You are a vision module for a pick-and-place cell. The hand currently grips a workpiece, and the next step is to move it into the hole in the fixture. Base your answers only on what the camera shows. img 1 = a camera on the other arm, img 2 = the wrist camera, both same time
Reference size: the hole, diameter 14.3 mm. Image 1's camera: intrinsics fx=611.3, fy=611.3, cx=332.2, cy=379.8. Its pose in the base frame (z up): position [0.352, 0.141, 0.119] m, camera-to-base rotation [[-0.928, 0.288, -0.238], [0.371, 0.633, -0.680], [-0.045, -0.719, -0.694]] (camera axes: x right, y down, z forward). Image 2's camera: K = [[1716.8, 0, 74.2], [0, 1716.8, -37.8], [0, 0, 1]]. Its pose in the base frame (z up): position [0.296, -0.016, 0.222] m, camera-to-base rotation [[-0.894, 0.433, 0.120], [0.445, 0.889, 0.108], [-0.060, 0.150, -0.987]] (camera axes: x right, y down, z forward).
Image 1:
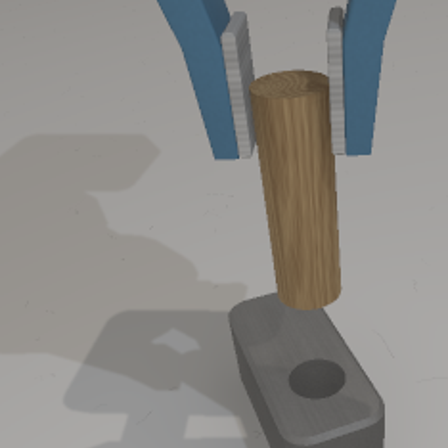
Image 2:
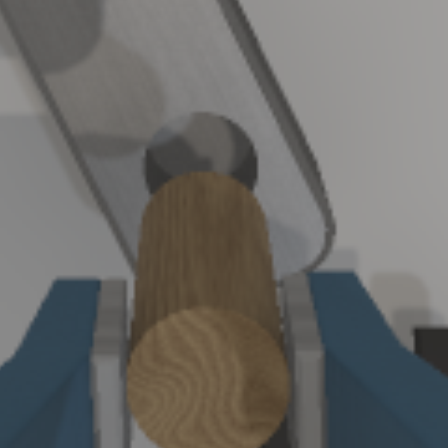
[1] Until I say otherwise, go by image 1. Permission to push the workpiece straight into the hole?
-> Yes. It's lined up and straight, so slide it straight in.
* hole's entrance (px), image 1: (317, 378)
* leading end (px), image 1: (309, 290)
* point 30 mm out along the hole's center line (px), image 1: (308, 277)
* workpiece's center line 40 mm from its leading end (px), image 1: (291, 99)
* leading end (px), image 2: (203, 232)
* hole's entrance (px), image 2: (200, 167)
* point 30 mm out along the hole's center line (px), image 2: (204, 242)
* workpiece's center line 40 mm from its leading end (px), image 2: (207, 374)
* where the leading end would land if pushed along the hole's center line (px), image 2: (200, 167)
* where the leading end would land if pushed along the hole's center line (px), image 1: (317, 378)

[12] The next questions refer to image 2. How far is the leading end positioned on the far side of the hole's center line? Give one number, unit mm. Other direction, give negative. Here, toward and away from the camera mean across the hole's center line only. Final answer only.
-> 0.0

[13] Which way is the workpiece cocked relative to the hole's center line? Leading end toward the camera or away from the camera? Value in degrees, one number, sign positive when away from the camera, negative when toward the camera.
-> 0
